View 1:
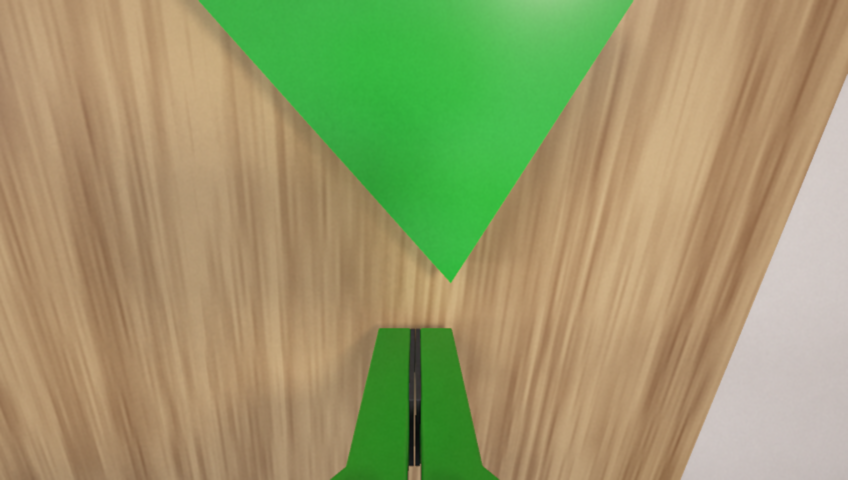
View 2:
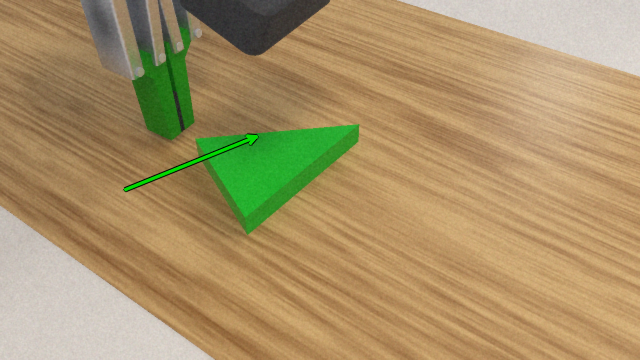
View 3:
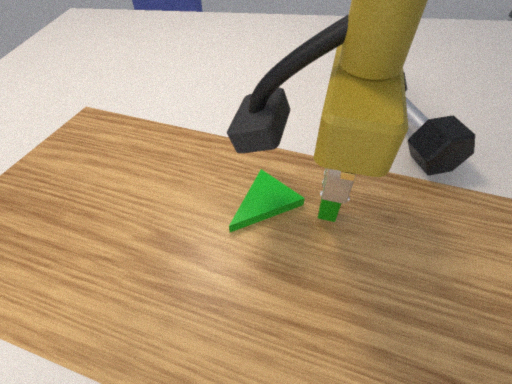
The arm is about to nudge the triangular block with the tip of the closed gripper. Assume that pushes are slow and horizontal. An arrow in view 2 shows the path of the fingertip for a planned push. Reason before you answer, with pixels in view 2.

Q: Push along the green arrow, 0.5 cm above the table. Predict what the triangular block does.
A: Center of mass: [268, 166]
Path: [125, 189] to [256, 136]
Looking along the push, its line passes 2.6 cm left of the center of mass.
Pushing on the left turns it clockwise.
Answer: It slides, and turns clockwise by about 50° (seen from above).
